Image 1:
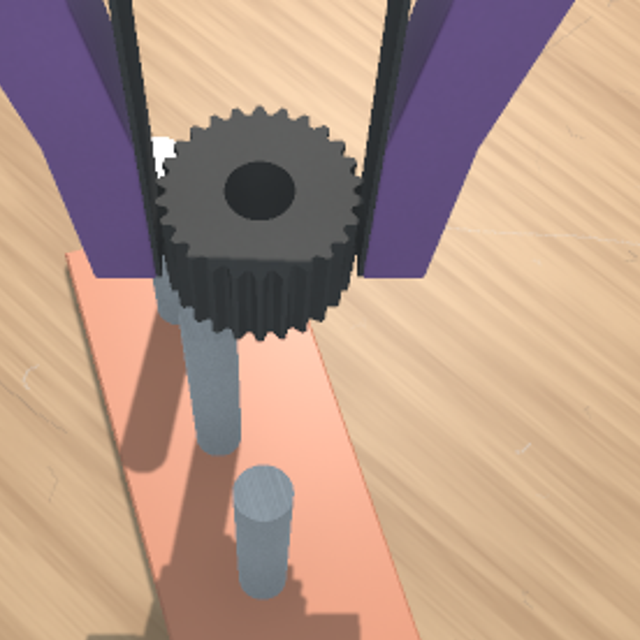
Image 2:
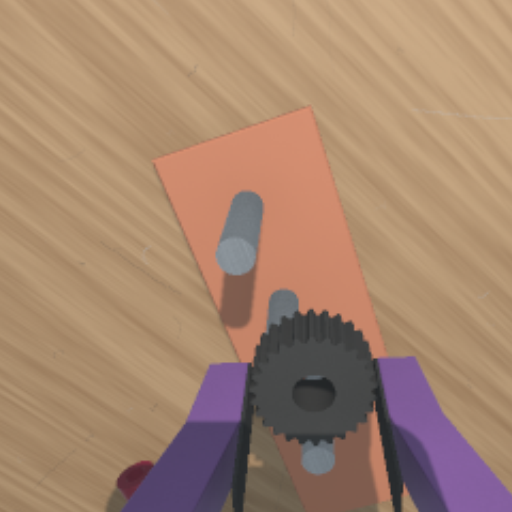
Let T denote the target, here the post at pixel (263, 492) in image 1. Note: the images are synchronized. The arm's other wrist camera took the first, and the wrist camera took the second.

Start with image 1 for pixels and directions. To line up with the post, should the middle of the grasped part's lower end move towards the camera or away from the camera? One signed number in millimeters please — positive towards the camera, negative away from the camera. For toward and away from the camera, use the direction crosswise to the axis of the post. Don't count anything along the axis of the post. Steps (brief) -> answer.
Image 1: leading end at [259, 259], post at [263, 492]
Image 2: leading end at [312, 362], post at [318, 461]
Let g be the gap along the axis, d the offset away from image 1's camera, and s the offset to the right in image 1
s ≈ -0.6 mm
In image 1 it looks 32.7 mm out along the axis: 0.4 g + 0.92 d + 0.01 s = 32.7
In image 2 it looks -21.9 mm out along the axis: 0.62 g - 0.79 d + 0.01 s = -21.9
Solving: g = 6.4 mm, d = 32.8 mm
Final answer: 32.8
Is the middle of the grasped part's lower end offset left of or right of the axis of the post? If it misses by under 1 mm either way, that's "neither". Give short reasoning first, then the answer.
Leading end at [259, 259], post at [263, 492]
Gap along the axis ≈ 6.4 mm
Pushed straight on, it lands at [259, 288]
Its miss has a component of 4.4 px left
Scale that way ≈ 6.95 px/mm
Offset = 4.4 / 6.95 = 0.6 mm
Final answer: neither
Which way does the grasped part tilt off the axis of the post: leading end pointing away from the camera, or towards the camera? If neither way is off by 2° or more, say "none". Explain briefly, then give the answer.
If it were straight, the grasped part would be seen about 38° from end-on
It's seen about 38° from end-on
Its rear end leans 38 - 38 = 0°
Final answer: none
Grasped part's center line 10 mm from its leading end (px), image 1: [259, 208]
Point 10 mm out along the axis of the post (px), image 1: [263, 461]
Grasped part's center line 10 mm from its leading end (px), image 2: [313, 385]
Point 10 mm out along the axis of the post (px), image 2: [319, 486]
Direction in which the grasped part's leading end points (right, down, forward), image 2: [-0.03, -0.49, 0.87]
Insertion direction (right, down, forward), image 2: [-0.03, -0.49, 0.87]
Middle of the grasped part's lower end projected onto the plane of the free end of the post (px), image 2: [312, 348]
